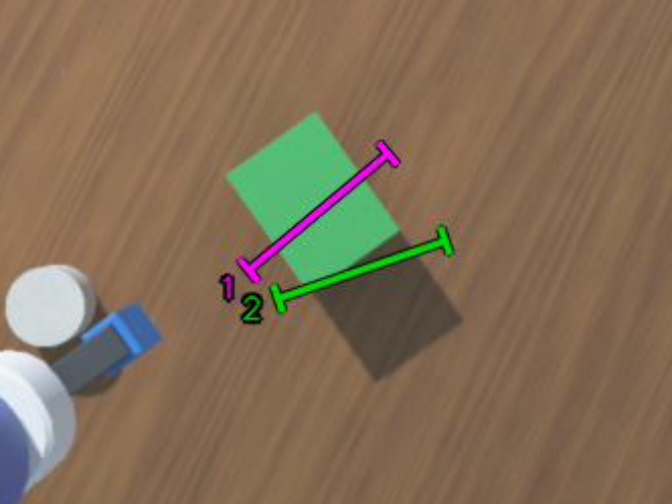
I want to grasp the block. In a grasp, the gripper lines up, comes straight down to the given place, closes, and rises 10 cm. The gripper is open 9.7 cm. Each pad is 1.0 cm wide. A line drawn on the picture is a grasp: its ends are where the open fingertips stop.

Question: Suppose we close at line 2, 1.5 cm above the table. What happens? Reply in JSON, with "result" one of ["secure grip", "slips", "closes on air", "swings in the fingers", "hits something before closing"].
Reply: {"result": "slips"}
